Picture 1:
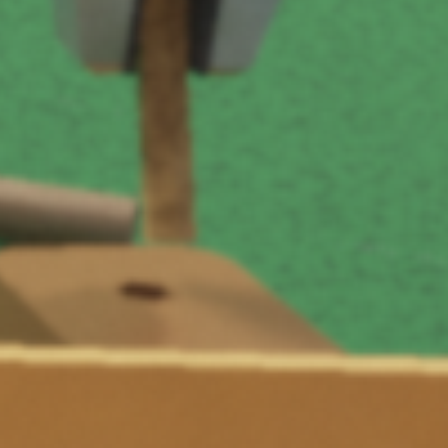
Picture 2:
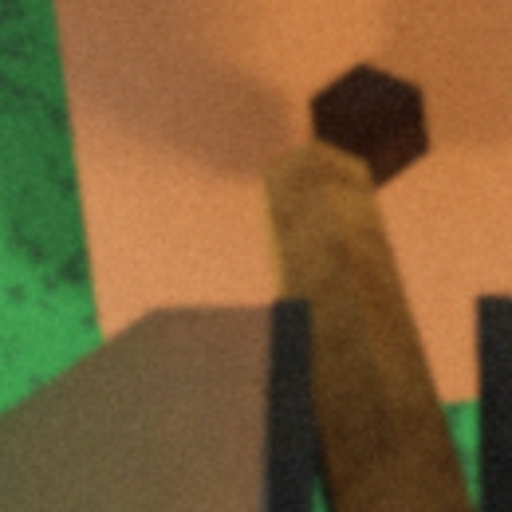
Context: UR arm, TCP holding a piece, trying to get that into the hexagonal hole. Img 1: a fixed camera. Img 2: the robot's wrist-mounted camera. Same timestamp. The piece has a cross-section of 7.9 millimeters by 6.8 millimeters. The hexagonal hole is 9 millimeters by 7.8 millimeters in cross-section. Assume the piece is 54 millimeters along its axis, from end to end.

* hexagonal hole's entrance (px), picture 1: (145, 291)
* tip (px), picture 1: (170, 241)
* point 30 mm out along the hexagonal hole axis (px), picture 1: (169, 101)
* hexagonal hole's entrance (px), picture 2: (369, 126)
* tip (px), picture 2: (312, 192)
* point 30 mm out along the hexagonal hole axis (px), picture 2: (383, 244)
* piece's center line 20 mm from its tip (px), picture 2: (353, 344)
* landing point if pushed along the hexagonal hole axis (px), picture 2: (312, 166)
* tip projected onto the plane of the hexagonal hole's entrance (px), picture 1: (164, 285)
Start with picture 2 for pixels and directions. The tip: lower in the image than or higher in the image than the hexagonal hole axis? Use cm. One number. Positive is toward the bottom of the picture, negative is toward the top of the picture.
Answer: +0.3
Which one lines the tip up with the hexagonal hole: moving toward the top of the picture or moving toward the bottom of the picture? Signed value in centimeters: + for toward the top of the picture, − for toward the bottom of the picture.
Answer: +0.3
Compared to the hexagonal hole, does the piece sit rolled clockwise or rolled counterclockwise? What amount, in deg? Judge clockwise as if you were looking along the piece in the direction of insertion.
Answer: clockwise, 6°
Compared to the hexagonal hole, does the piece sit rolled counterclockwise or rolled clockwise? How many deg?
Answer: clockwise, 6°
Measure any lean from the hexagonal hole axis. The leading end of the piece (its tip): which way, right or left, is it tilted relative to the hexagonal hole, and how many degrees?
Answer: Left, 6°
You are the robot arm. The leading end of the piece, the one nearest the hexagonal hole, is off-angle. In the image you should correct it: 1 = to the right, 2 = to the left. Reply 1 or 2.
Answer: 1
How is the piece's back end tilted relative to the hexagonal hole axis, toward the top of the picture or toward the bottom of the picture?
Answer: down
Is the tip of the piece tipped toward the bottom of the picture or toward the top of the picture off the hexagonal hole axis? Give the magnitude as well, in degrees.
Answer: up, 12°
